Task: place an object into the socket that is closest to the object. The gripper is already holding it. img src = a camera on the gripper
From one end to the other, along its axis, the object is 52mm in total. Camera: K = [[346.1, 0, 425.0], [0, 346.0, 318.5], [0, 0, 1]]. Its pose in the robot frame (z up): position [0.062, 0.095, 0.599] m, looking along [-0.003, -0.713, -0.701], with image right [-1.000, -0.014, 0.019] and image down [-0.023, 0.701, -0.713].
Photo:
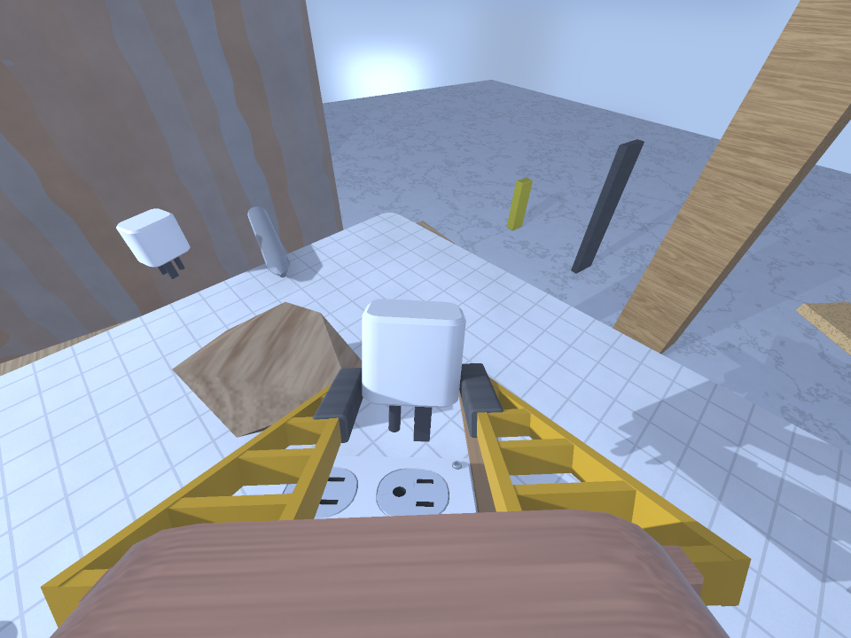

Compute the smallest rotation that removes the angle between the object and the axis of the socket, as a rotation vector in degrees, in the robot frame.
[1, 2, 1]
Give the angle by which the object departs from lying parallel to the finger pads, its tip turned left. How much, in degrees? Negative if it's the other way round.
5
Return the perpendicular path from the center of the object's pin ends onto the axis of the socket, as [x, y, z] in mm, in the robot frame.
[-2.1, 0.6, 0.3]
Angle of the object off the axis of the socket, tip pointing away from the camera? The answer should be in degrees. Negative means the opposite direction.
1
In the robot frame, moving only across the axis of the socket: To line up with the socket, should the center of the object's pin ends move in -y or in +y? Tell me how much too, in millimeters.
+y, 0.6 mm
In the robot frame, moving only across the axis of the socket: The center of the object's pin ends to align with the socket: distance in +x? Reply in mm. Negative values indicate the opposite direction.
-2.1
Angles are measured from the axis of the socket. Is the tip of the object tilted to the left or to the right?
The tip is tilted to the left.
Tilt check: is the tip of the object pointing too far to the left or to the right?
left
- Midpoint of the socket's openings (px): [413, 492]
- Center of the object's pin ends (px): [408, 430]
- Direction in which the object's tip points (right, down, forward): [-0.06, 0.95, 0.31]
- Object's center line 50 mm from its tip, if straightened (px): [410, 311]
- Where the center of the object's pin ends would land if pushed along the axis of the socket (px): [408, 490]
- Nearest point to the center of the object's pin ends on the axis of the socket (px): [414, 431]
